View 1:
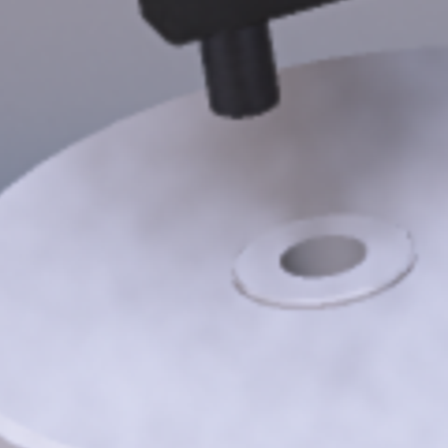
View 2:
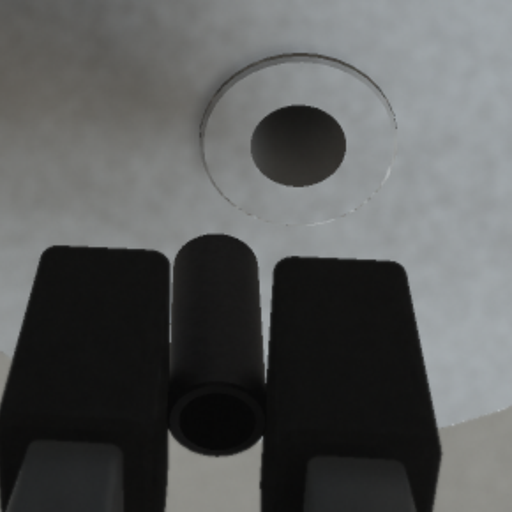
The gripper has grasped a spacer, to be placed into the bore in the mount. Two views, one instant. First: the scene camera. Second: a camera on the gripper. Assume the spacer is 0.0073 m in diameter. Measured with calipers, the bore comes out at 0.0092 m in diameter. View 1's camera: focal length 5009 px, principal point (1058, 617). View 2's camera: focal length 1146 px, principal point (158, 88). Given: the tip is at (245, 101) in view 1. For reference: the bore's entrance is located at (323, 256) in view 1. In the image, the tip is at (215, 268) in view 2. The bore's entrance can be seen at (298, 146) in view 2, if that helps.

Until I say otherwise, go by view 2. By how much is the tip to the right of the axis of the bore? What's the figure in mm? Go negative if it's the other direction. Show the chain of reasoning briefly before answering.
Tip at (215, 268), bore at (298, 146)
Gap along the axis ≈ 15.8 mm
Pushed straight in, it lands at (220, 170)
Its miss has a component of 78.3 px to the left
Scale that way ≈ 10.32 px/mm
Offset = 78.3 / 10.32 = 7.6 mm
=> -7.6
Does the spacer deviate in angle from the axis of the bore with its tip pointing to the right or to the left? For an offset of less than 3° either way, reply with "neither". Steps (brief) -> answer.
Tip at (215, 268)
10 mm back along its center line: (216, 346)
If it were straight, that would be at (212, 345)
The difference has a component of 4.3 px to the right
At about 12.78 px/mm, that's 4.3 / 12.78 = 0.3 mm
Its tail end leans asin(0.3 / 10) = 2° that way, so its tip points to the left
=> neither
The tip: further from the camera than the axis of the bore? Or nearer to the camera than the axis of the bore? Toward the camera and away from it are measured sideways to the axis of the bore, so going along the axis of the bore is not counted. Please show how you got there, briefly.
View 2: tip at (215, 268), bore at (298, 146)
View 1: tip at (245, 101), bore at (323, 256)
Let g be the gap along the axis, d the offset away from view 2's camera, and s the offset to the right in view 2
s ≈ -7.6 mm
In view 2 it looks 10.0 mm out along the axis: 0.51 g + 0.86 d + 0.06 s = 10.0
In view 1 it looks 16.8 mm out along the axis: 0.89 g - 0.17 d - 0.43 s = 16.8
Solving: g = 15.7 mm, d = 2.8 mm
=> Further
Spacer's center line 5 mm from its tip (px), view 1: (238, 58)
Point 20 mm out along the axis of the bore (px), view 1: (294, 82)
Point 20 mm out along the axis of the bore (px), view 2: (307, 272)
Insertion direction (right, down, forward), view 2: [0.07, -0.47, 0.88]
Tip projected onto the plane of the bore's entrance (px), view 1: (268, 237)
